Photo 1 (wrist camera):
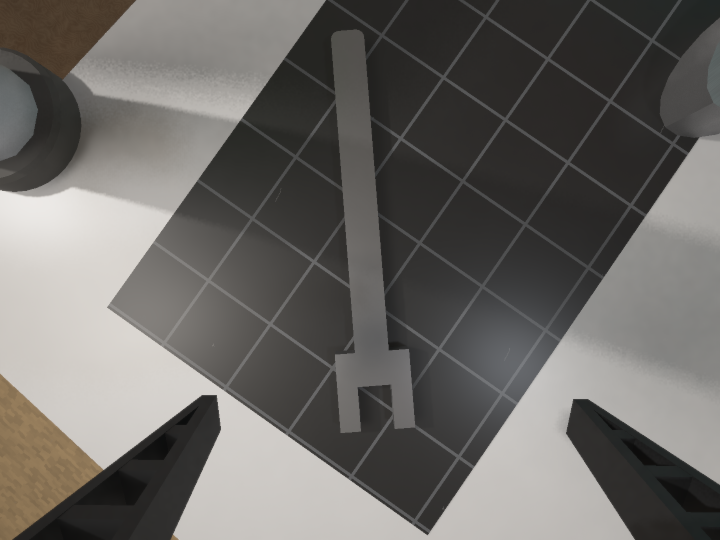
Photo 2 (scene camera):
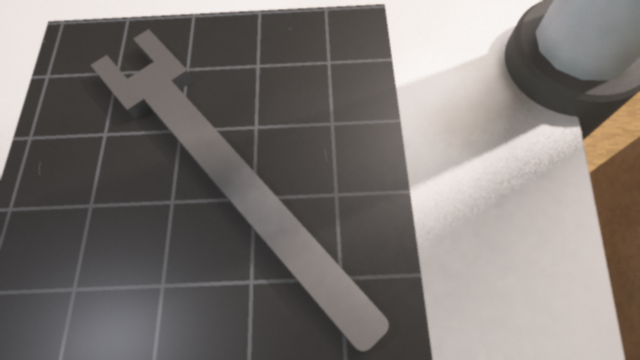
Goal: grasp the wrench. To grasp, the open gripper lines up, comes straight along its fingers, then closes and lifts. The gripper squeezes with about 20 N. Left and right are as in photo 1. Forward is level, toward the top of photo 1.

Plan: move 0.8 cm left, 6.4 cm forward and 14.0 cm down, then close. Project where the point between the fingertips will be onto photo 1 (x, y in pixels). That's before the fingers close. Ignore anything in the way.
(364, 244)

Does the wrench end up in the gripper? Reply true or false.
true
